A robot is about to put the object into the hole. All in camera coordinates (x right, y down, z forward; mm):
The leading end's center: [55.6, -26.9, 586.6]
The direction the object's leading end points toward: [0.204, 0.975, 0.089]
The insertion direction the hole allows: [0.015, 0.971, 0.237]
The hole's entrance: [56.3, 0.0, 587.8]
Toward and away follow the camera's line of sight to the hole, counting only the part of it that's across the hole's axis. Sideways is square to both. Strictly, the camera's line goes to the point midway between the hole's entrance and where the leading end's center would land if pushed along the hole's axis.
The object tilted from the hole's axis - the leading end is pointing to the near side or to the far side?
near side

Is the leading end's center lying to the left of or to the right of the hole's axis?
left

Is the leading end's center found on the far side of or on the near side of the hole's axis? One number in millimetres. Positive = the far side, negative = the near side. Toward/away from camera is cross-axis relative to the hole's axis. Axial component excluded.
5

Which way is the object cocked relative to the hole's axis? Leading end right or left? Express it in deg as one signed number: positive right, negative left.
12
